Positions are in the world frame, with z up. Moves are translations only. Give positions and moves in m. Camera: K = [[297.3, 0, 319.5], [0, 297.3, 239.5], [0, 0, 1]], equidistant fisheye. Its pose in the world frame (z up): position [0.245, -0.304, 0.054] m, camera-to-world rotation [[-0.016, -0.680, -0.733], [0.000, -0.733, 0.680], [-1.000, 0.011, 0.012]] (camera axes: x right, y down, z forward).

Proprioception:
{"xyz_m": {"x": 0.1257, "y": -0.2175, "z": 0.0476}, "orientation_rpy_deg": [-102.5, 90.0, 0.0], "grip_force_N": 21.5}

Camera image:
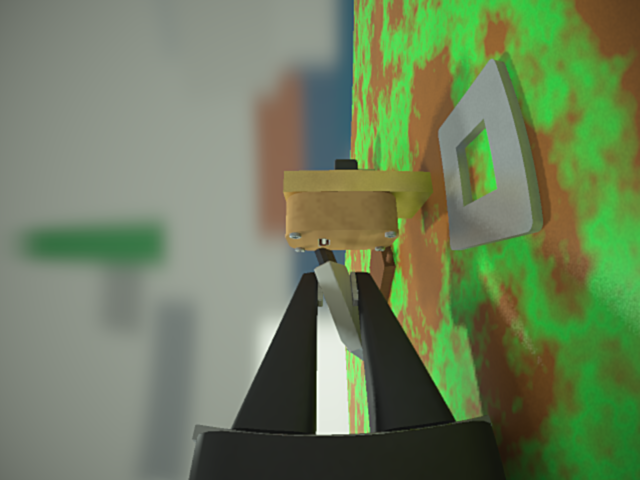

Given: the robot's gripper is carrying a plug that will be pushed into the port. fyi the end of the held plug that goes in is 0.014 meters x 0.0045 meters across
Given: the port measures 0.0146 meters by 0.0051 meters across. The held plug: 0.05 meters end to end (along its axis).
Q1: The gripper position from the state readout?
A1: {"x": 0.1257, "y": -0.2175, "z": 0.0476}
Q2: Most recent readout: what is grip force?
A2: 21.5 N
